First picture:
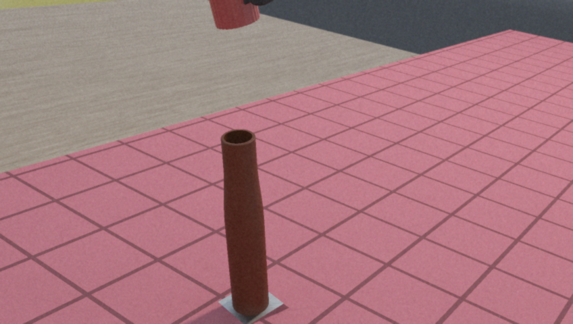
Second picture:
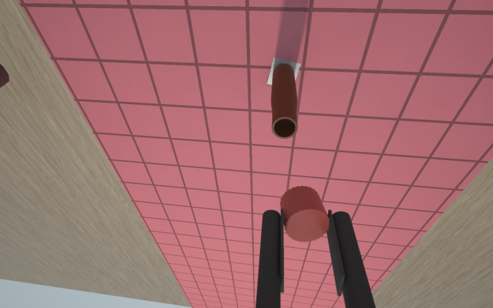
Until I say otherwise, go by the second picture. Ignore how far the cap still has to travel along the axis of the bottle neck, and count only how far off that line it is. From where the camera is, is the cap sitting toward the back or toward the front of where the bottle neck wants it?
back
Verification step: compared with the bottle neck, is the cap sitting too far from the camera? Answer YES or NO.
YES
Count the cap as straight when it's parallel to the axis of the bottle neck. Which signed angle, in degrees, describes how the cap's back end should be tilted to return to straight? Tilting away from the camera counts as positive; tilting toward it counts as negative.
+4°
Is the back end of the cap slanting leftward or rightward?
It slants rightward.
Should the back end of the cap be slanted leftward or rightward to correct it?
It should be slanted leftward.
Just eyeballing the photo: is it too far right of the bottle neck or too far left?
It's too far right.
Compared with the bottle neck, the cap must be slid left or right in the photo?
Left
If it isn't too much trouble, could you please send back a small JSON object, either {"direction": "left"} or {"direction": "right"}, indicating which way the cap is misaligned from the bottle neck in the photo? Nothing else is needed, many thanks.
{"direction": "right"}
